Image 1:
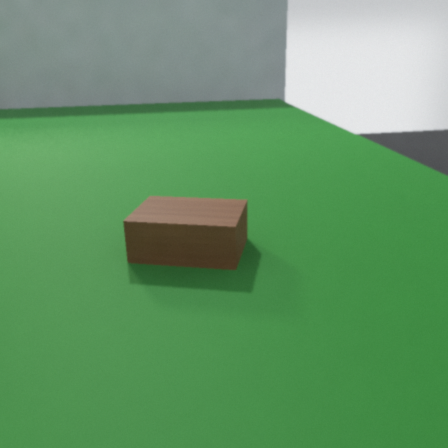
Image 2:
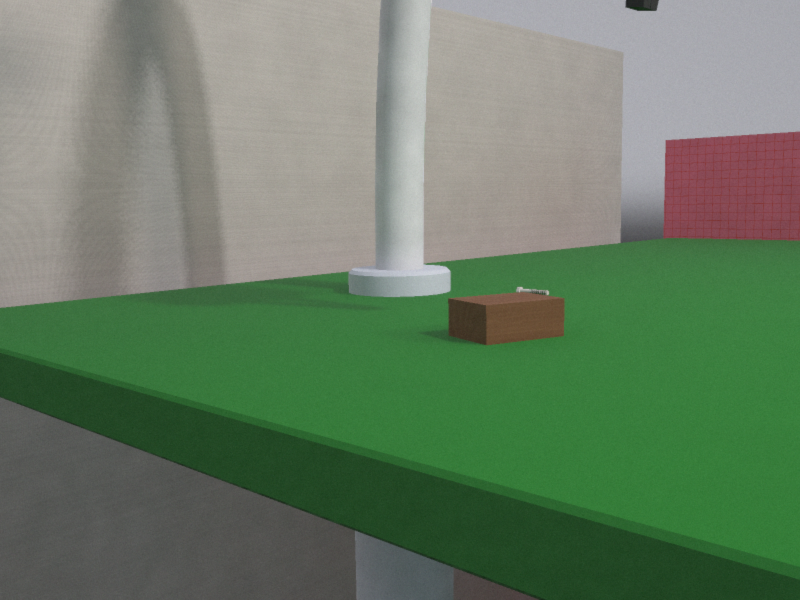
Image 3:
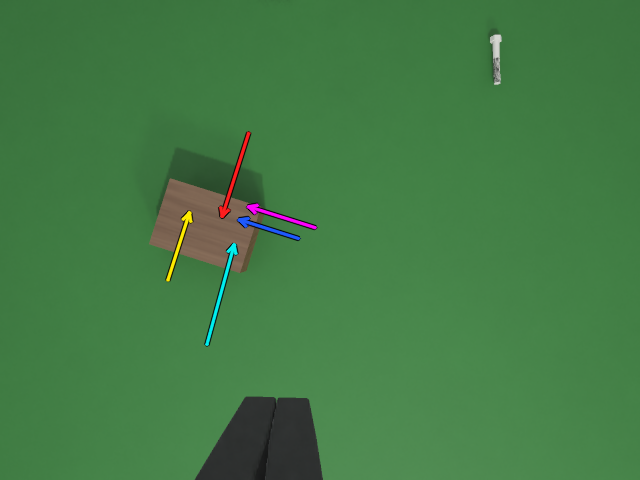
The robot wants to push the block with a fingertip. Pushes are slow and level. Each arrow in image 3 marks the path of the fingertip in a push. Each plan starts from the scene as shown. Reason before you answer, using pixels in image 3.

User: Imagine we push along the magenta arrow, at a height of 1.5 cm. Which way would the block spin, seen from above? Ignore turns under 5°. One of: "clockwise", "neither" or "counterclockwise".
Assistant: Center of mass: (209, 226)
Path: (315, 227) to (248, 206)
Looking along the push, its line passes 1.8 cm right of the center of mass.
Pushing on the right turns it counterclockwise.
Answer: counterclockwise

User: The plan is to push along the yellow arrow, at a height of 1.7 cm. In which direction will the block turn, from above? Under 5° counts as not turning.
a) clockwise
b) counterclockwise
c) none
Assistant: Center of mass: (209, 226)
Path: (167, 280) to (189, 212)
Looking along the push, its line passes 1.2 cm left of the center of mass.
Pushing on the left turns it clockwise.
Answer: a
